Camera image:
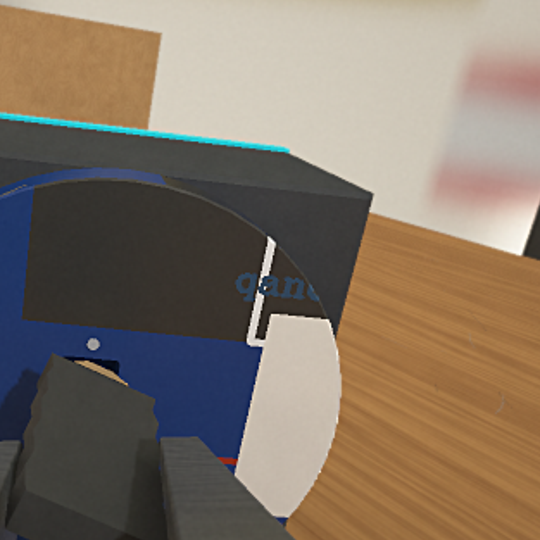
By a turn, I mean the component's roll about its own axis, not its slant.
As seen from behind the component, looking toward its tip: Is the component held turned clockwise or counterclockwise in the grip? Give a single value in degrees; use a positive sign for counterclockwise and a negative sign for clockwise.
-28.2
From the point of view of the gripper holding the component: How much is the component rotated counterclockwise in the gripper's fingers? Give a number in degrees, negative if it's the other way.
-28.2
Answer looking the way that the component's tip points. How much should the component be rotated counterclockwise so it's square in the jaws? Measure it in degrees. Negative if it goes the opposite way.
28.2
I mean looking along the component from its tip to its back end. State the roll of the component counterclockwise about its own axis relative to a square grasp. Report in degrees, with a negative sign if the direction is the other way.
28.2
